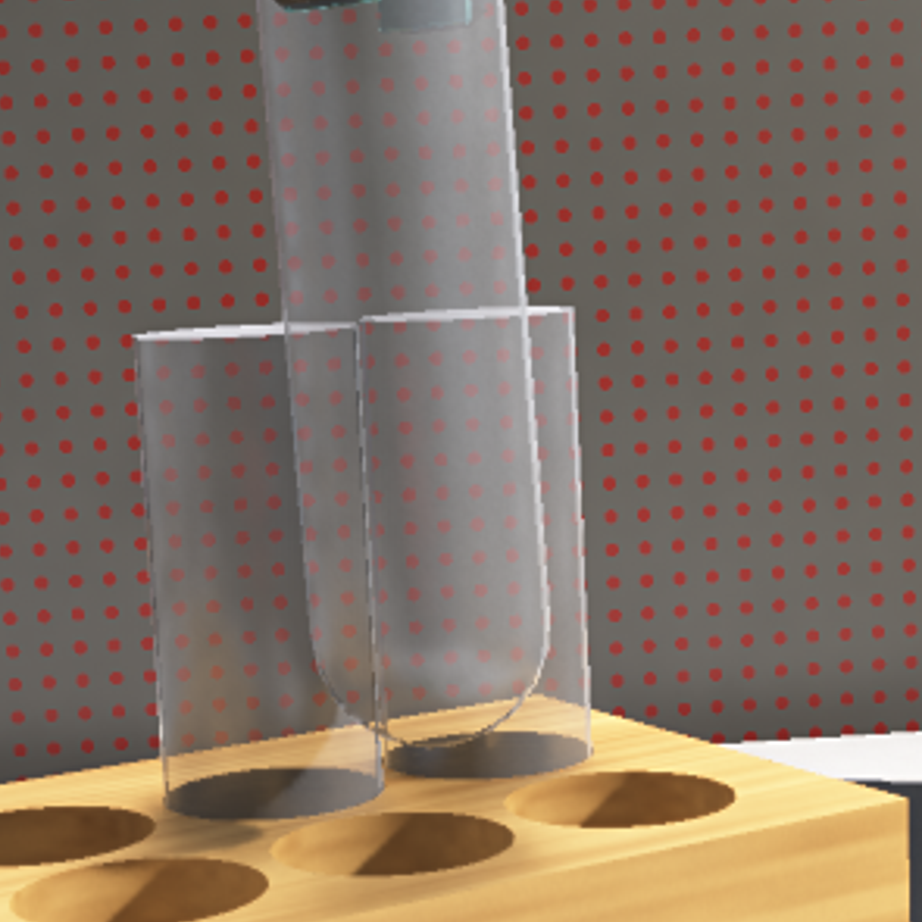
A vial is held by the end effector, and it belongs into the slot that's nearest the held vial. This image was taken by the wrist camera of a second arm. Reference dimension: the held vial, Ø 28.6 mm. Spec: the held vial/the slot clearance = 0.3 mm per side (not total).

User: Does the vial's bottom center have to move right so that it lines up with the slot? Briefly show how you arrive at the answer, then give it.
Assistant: Bottom at (439, 743), slot at (393, 842)
Gap along the axis ≈ 11.5 mm
Pushed straight in, it lands at (444, 836)
Its miss has a component of 51.5 px right
Scale that way ≈ 8.35 px/mm
Offset = 51.5 / 8.35 = 6.2 mm
Final answer: No
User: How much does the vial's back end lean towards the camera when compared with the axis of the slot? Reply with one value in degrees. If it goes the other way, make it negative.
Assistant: -2
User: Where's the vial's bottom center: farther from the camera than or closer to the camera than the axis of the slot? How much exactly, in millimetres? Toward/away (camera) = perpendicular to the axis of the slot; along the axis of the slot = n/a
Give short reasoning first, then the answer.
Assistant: Bottom at (439, 743), slot at (393, 842)
Gap along the axis ≈ 11.5 mm
Pushed straight in, it lands at (444, 836)
Its miss has a component of 3.5 px farther from the camera
Scale that way ≈ 2.15 px/mm
Offset = 3.5 / 2.15 = 1.6 mm
Final answer: 1.6 mm farther
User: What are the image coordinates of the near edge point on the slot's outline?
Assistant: (393, 875)
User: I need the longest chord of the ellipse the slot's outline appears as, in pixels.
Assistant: 243
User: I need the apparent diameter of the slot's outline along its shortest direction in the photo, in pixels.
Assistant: 63
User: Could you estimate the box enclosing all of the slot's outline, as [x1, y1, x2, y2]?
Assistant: [271, 812, 514, 876]
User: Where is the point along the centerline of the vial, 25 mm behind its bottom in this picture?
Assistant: (422, 535)
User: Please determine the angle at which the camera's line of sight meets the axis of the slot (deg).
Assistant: 75
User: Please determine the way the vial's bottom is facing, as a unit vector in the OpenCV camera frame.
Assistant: [0.08, 0.99, 0.10]
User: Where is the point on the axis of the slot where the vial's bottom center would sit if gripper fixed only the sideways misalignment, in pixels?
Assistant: (387, 748)
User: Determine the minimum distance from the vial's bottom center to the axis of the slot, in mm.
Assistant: 6.4
